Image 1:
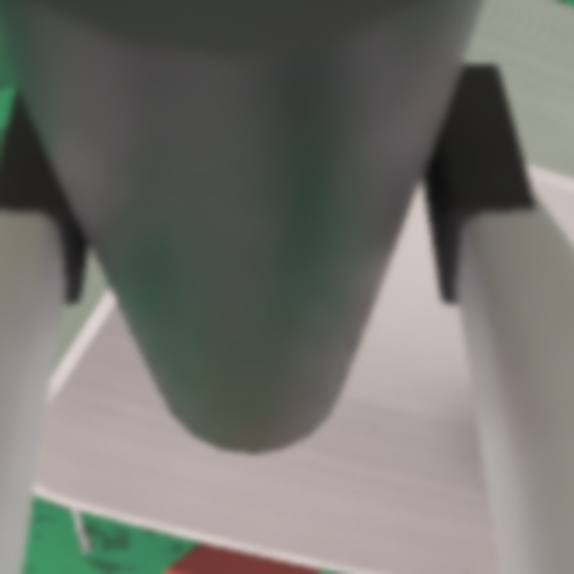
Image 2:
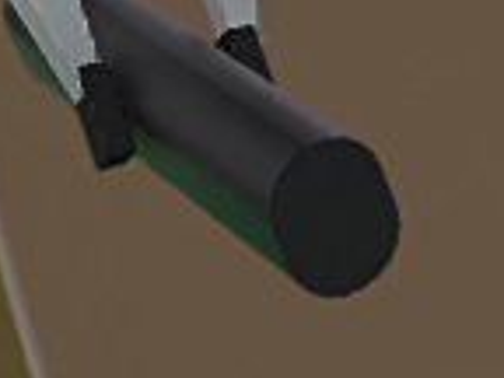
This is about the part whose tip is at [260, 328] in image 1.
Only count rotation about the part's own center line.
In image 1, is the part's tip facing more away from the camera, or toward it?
away

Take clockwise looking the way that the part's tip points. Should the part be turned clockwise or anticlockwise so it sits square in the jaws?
anticlockwise
